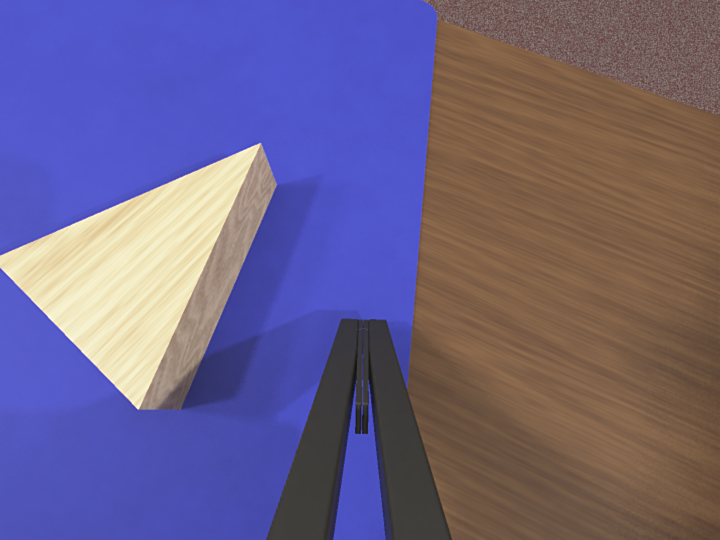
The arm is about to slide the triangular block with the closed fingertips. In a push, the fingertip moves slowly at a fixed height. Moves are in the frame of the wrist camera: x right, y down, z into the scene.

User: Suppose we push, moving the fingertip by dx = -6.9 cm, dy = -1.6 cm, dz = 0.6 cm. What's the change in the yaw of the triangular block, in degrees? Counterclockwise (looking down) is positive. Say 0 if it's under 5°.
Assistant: 0

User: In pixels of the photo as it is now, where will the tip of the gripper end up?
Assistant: (177, 286)

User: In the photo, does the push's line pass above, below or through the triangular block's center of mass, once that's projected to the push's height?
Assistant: Through it

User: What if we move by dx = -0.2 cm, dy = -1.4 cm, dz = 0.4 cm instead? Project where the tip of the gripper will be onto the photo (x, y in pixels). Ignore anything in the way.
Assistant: (358, 292)
